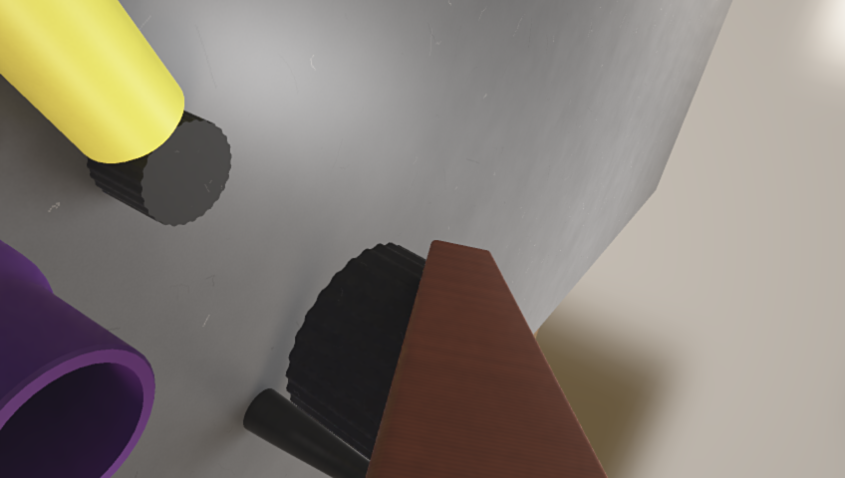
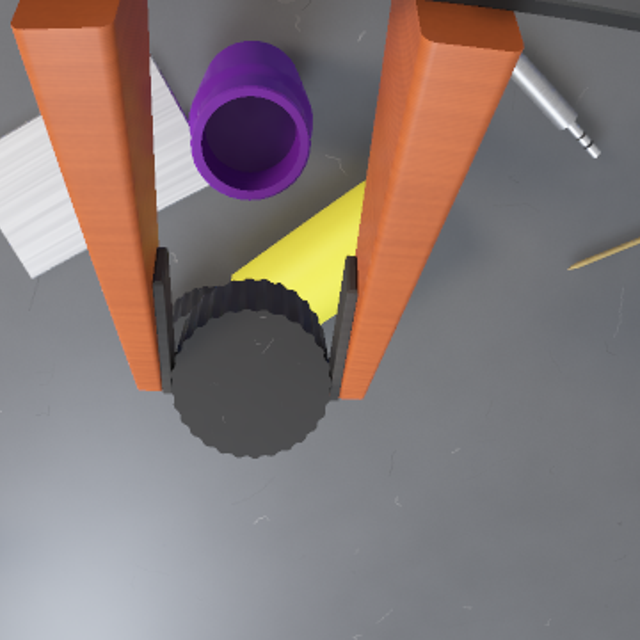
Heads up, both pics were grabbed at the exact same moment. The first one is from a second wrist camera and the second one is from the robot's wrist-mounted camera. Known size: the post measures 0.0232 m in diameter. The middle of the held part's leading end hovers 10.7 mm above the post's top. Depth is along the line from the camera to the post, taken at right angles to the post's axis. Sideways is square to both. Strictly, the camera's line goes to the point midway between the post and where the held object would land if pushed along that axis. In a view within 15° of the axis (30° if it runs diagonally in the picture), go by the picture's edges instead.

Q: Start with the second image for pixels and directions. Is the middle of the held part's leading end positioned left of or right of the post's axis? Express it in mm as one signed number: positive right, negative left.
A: 0.7
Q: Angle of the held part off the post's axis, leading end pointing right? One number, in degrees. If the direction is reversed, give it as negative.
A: 1
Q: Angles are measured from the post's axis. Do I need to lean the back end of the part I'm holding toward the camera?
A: No.
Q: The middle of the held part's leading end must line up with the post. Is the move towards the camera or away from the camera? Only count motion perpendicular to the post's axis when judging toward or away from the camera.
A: towards
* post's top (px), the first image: (70, 440)
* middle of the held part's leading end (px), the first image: (354, 326)
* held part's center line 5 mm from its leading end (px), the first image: (379, 342)
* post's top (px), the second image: (250, 143)
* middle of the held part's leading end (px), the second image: (252, 347)
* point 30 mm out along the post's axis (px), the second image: (250, 178)
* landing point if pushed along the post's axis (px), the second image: (252, 327)
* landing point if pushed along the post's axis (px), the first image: (300, 297)
